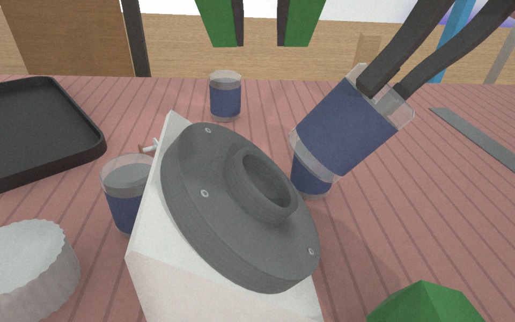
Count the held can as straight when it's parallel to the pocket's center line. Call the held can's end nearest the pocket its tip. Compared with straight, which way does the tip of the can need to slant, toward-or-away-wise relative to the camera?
Toward the camera
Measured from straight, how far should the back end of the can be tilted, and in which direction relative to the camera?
2°, away from the camera
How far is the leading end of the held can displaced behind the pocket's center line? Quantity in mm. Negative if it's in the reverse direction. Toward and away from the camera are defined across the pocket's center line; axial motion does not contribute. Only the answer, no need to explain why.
-2.0
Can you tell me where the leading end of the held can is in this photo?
(310, 159)
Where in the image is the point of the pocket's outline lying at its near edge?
(258, 187)
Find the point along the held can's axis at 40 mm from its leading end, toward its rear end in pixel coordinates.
(373, 101)
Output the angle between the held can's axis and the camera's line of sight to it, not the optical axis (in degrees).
73 deg
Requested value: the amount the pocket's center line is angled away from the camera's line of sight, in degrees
67 deg
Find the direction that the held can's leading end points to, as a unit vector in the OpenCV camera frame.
[-0.64, 0.65, 0.42]
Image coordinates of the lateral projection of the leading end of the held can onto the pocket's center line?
(302, 148)
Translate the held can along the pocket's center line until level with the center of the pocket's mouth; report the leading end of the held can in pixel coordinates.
(276, 188)
